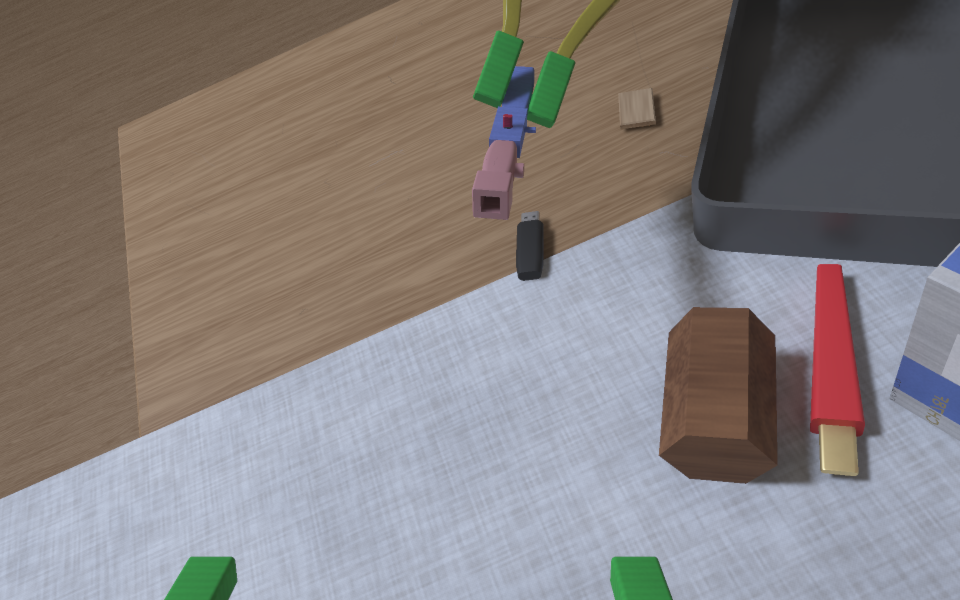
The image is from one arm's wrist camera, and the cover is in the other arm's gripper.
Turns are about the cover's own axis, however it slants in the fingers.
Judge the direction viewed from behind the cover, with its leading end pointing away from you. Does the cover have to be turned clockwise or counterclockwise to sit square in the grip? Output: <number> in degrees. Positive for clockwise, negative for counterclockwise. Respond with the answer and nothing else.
-19
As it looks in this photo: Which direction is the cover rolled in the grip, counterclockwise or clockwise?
counterclockwise
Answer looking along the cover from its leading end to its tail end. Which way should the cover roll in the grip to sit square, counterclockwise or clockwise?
clockwise
